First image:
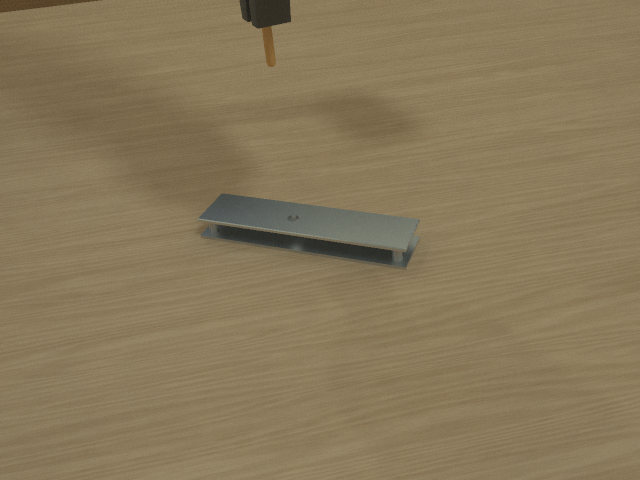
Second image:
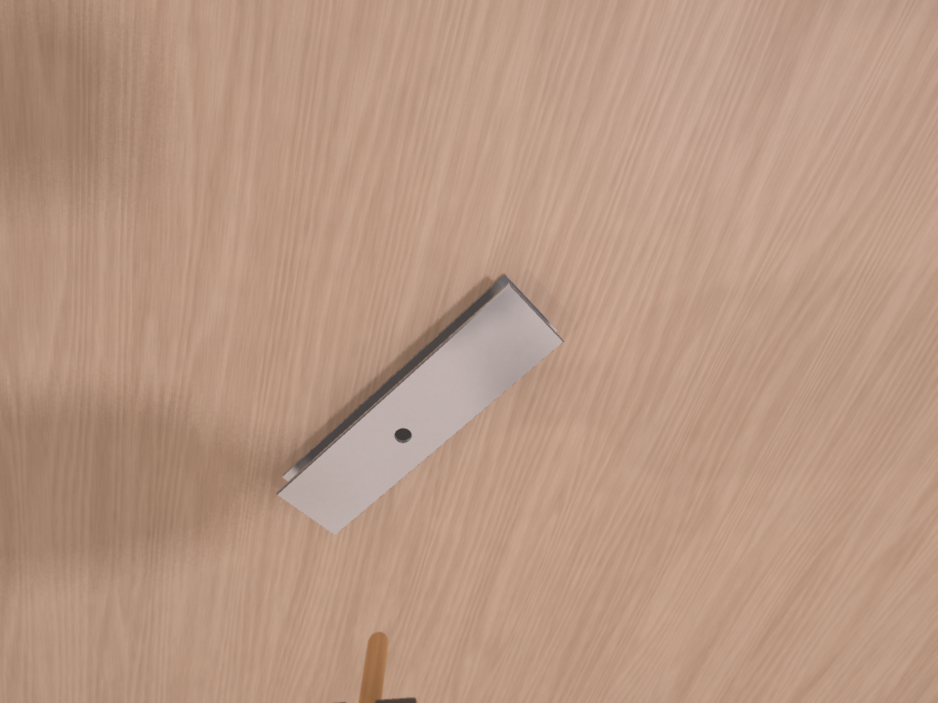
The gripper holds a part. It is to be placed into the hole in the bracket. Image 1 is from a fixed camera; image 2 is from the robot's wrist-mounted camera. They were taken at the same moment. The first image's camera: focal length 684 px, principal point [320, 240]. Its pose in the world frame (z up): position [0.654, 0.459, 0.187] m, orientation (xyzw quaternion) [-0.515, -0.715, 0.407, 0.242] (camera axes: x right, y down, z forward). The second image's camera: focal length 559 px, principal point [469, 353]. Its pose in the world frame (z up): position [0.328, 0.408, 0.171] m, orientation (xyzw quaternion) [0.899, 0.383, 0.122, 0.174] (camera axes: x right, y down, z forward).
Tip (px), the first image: [271, 66]
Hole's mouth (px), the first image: [292, 218]
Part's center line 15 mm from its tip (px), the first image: [267, 31]
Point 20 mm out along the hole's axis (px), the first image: [288, 182]
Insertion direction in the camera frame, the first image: [0.07, 0.83, 0.55]
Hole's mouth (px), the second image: [403, 435]
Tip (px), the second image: [379, 634]
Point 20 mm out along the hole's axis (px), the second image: [401, 471]
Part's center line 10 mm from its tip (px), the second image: [373, 679]
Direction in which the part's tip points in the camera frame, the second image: [-0.03, -0.40, 0.91]
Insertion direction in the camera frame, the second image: [-0.09, -0.41, 0.91]
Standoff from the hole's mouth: 75.6 mm
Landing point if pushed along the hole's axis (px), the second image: [393, 437]
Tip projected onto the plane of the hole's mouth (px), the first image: [288, 215]

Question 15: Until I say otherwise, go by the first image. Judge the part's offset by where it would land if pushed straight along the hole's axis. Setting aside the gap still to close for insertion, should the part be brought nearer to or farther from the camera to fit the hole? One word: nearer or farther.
nearer

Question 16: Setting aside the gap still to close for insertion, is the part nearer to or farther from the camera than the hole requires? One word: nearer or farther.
farther

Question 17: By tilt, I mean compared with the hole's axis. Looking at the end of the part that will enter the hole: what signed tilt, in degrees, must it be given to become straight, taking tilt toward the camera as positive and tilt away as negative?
-3°
